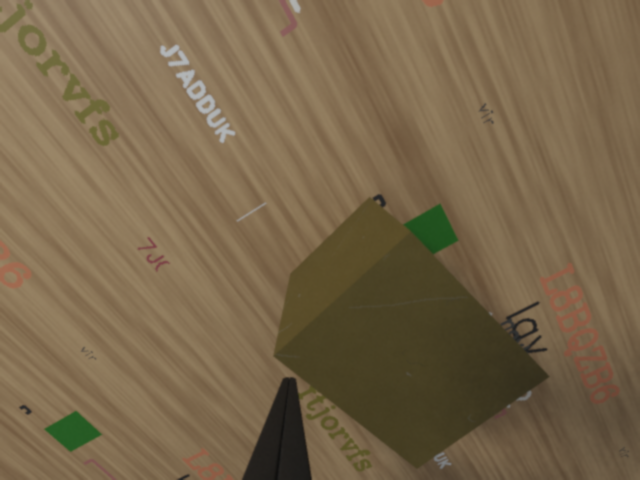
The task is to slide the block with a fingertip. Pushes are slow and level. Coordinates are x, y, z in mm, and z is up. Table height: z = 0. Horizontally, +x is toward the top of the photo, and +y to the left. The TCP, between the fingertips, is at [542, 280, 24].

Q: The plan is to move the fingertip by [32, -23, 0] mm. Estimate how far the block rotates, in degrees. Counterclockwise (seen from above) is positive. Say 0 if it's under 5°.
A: -11
